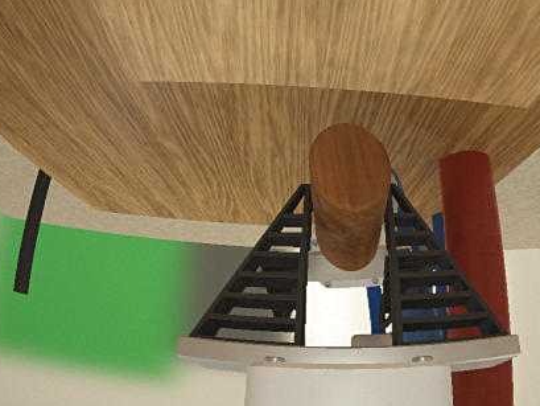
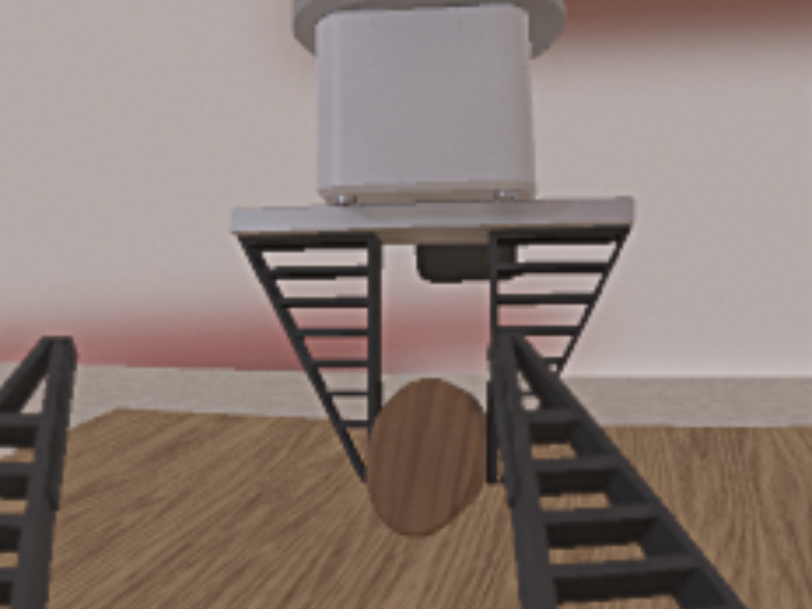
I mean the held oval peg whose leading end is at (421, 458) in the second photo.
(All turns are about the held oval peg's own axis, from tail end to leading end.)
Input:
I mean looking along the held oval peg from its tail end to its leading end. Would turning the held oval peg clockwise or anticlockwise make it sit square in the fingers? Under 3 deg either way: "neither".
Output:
clockwise
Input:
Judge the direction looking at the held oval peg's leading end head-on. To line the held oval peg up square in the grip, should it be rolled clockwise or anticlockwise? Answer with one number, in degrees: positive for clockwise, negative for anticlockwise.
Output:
-9
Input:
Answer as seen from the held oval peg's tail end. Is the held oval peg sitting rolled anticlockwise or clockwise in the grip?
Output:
anticlockwise
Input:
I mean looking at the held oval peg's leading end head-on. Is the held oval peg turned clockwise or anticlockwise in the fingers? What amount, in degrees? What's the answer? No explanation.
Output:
9 deg clockwise
